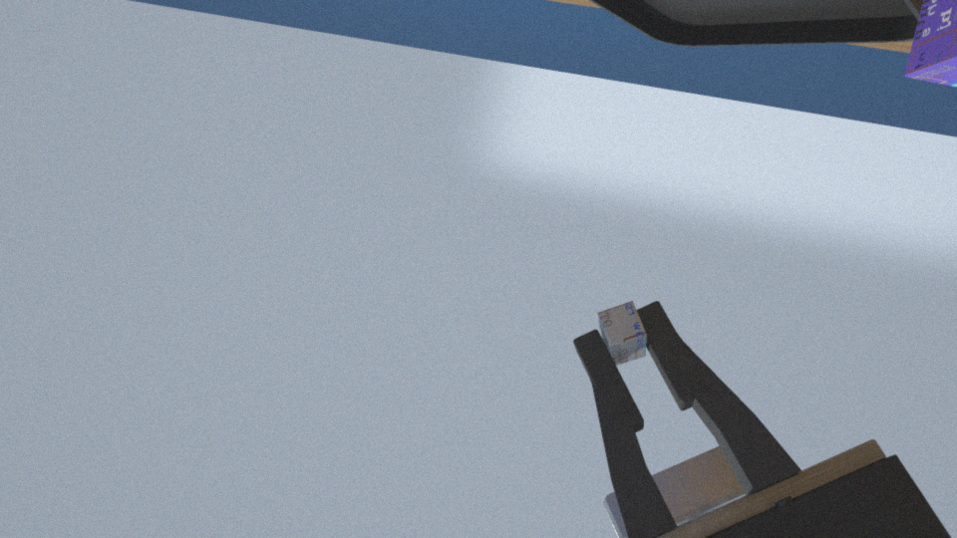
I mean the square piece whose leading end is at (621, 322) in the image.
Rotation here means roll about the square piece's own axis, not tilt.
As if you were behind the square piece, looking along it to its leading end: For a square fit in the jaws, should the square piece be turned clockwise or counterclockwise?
clockwise
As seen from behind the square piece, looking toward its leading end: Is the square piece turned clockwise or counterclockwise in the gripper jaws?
counterclockwise
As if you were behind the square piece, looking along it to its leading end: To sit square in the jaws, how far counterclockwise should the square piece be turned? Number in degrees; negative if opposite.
-6
